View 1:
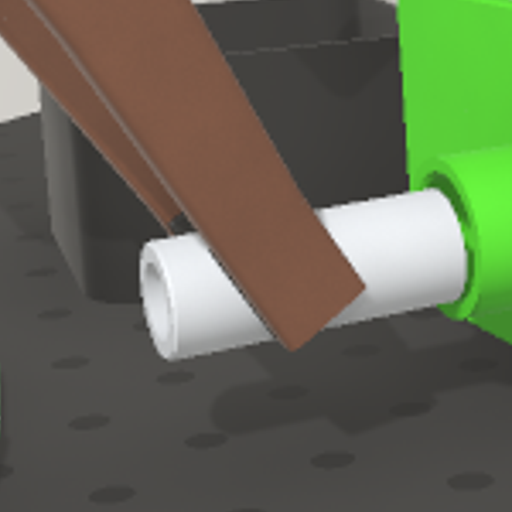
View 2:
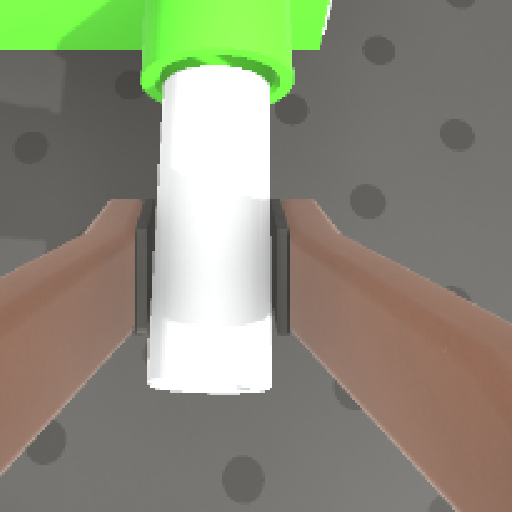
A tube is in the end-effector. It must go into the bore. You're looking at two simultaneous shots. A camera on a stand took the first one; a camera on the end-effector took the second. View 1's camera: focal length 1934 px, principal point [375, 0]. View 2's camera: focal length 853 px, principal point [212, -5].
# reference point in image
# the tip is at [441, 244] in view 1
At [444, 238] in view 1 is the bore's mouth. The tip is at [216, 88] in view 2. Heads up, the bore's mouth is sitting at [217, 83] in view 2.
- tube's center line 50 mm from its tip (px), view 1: [213, 290]
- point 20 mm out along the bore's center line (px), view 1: [356, 254]
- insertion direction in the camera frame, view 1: [0.91, -0.11, 0.39]
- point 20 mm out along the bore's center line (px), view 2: [217, 168]
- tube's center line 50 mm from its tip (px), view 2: [210, 322]
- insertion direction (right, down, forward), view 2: [0.00, -0.85, 0.52]
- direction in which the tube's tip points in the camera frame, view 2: [0.02, -0.87, 0.50]
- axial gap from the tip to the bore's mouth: 1 mm
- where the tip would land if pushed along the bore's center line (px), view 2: [216, 85]
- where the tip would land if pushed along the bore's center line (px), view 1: [444, 244]
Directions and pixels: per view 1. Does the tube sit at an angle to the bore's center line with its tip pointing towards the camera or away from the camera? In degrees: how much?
towards, 1.7°
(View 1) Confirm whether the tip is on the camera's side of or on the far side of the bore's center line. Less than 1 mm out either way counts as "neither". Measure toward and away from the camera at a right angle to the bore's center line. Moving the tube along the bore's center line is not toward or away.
neither
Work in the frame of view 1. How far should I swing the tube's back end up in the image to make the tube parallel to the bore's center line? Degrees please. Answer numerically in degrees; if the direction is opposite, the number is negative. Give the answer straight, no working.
0.9
